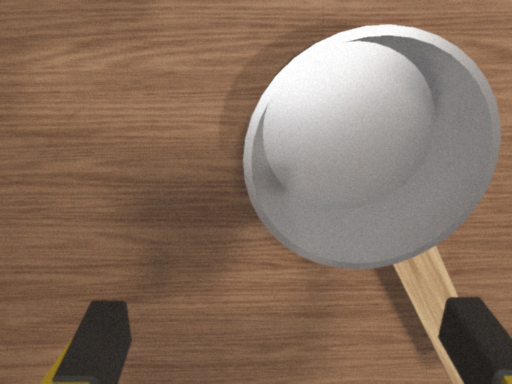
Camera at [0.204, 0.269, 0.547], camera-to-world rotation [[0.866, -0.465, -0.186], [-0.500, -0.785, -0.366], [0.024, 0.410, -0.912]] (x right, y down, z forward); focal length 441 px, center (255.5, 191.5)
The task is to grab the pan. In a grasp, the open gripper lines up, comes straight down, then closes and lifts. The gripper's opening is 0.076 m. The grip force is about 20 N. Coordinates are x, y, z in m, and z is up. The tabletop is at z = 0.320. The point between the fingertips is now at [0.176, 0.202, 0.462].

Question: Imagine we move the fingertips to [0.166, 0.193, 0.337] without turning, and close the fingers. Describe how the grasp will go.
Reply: It swings in the fingers, since they grip too far from its center of mass.

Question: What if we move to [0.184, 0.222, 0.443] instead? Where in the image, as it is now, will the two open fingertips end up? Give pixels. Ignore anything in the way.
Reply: [121, 208] and [411, 207]

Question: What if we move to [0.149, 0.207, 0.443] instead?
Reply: [58, 303] and [321, 300]

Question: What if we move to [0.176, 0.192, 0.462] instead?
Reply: [153, 347] and [454, 343]
